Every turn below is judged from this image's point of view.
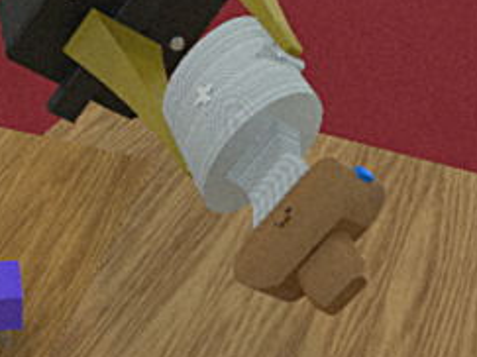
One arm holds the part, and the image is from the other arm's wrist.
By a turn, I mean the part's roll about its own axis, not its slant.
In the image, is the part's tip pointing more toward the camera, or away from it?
toward
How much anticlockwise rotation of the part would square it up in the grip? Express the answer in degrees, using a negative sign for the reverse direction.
-0.4
